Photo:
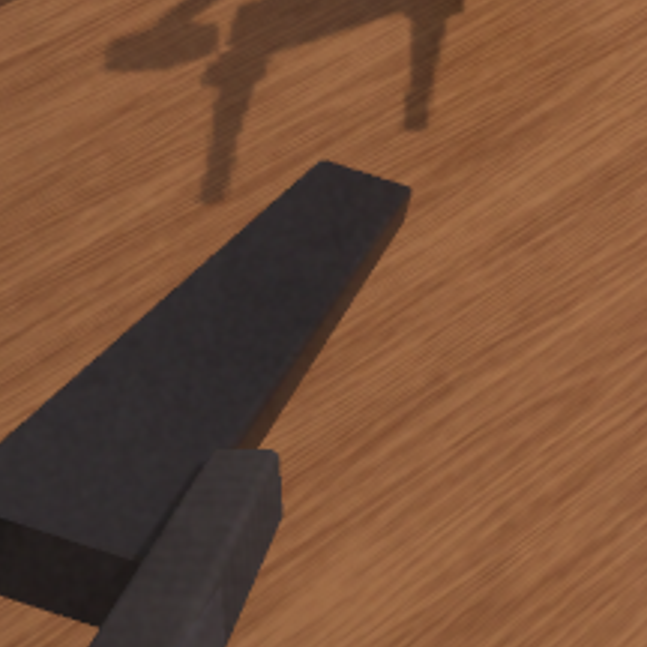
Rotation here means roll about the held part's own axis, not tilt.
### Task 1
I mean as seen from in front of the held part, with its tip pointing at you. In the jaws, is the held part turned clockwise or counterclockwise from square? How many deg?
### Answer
17° counterclockwise
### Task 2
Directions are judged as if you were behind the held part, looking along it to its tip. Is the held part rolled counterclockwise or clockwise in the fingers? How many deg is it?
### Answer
17° clockwise
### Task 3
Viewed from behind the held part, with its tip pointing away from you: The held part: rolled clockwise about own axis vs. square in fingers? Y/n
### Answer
yes
